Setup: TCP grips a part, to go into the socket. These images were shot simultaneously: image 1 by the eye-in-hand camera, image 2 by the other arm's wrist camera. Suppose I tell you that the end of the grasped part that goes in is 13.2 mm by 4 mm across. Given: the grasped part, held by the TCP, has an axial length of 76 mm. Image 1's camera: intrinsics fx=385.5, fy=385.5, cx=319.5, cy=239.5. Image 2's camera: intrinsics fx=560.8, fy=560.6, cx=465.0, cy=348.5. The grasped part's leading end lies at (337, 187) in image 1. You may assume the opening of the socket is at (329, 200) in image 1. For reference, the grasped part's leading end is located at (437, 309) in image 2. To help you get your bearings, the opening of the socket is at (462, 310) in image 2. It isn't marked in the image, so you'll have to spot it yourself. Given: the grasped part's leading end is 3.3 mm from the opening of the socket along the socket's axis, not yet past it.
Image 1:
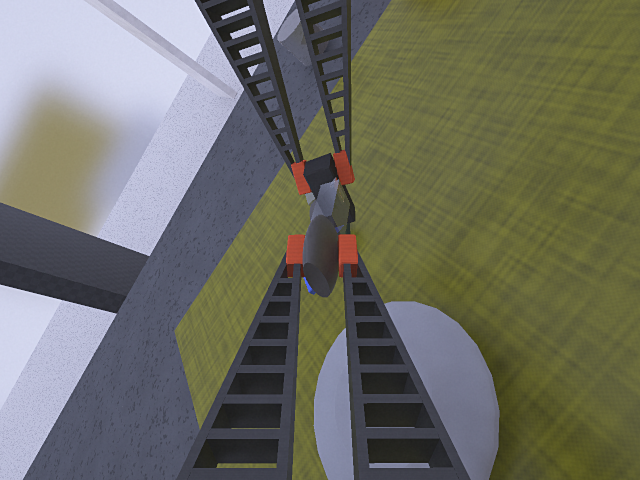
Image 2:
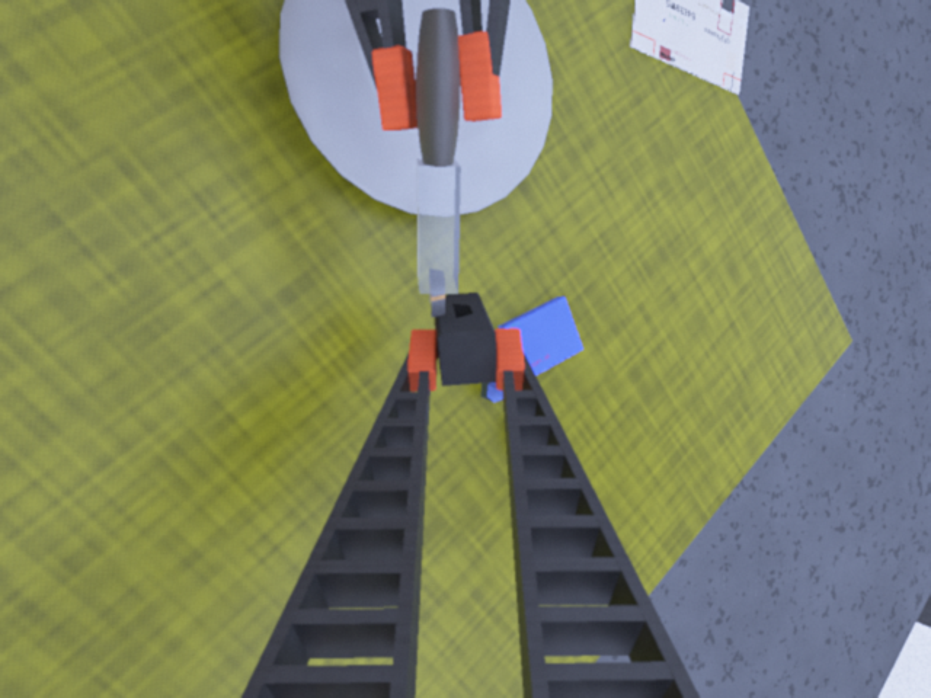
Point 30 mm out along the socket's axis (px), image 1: (327, 232)
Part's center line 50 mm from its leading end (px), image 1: (325, 241)
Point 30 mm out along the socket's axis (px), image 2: (458, 212)
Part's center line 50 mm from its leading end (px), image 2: (437, 129)
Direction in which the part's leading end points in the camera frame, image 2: [-0.03, 0.91, 0.42]
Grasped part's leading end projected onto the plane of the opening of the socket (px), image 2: (437, 320)
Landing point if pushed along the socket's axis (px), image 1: (337, 184)
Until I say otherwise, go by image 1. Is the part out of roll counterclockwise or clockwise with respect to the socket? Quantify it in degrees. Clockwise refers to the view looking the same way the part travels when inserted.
0°
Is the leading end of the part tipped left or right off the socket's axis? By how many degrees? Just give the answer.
Right, 5°
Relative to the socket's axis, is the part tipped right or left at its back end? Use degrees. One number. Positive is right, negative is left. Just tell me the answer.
-5
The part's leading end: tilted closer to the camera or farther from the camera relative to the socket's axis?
Farther
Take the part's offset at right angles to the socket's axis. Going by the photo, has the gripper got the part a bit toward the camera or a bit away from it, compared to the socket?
A bit toward the camera, 11.2 mm.
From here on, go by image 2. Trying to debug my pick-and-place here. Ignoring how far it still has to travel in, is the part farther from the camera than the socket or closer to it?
Closer
